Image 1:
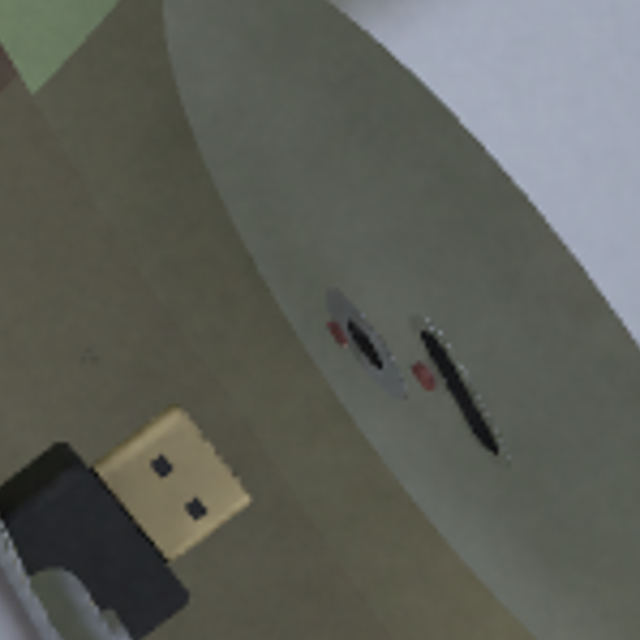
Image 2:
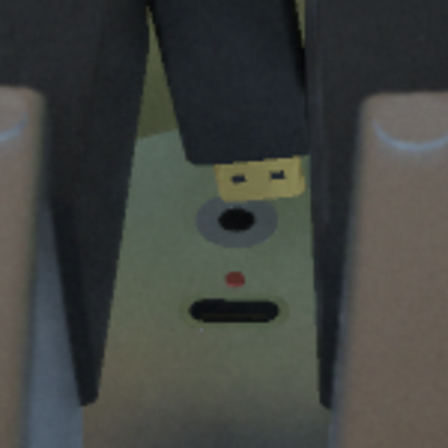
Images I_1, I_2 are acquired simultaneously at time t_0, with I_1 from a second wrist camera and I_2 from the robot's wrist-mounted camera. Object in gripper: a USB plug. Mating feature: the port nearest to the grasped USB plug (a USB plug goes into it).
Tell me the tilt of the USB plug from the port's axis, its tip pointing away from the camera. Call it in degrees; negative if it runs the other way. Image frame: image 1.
-3
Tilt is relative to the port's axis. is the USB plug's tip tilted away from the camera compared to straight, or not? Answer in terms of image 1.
no
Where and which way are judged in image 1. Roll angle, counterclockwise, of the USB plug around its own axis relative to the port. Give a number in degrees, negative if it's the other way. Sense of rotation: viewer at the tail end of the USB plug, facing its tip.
0
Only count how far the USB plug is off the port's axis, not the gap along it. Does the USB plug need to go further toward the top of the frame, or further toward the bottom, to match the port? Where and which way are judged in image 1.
Further toward the bottom
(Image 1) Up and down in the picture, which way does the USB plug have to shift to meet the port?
Down
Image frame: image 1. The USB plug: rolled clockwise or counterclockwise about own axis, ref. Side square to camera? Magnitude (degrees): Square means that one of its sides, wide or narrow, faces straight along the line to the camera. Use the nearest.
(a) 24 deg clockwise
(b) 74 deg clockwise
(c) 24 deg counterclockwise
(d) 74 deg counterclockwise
a
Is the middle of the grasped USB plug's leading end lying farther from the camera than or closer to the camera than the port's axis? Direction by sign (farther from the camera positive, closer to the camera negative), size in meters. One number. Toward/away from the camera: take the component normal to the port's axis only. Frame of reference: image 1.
0.002
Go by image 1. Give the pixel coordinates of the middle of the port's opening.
(460, 391)
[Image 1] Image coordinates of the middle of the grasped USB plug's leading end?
(214, 450)
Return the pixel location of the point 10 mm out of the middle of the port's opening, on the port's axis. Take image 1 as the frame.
(314, 472)
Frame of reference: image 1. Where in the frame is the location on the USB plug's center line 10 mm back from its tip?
(90, 544)
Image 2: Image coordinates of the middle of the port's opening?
(234, 311)
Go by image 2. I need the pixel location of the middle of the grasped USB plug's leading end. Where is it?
(263, 192)
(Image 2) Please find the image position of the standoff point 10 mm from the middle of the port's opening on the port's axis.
(232, 246)
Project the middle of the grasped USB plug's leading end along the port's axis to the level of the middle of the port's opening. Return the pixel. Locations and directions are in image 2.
(263, 286)
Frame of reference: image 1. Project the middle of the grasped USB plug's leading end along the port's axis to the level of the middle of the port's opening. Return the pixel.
(412, 340)
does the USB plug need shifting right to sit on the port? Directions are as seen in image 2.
no
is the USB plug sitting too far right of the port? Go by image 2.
yes
